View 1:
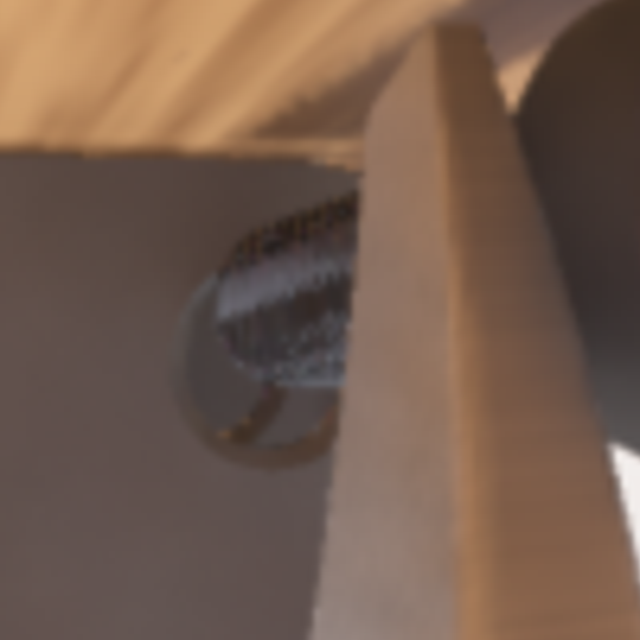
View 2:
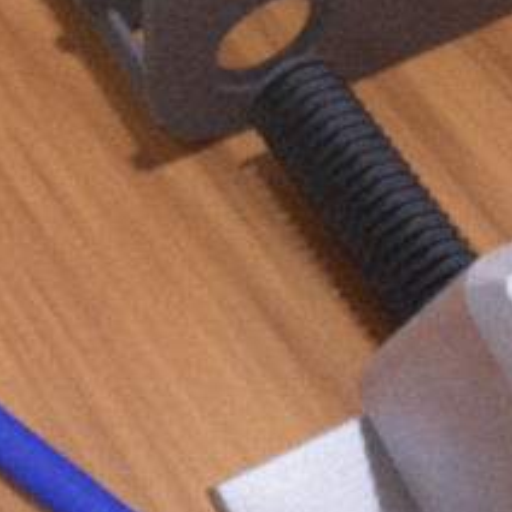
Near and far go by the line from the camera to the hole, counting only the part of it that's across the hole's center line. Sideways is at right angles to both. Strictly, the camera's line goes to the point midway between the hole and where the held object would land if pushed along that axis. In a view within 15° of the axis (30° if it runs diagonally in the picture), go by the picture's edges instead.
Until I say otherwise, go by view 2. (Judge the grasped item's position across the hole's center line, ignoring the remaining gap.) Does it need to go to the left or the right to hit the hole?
right
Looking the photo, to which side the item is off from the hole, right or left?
Left
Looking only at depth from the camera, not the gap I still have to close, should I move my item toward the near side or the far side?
Toward the near side.
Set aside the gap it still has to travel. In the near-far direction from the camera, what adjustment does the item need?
Move it nearer the camera.
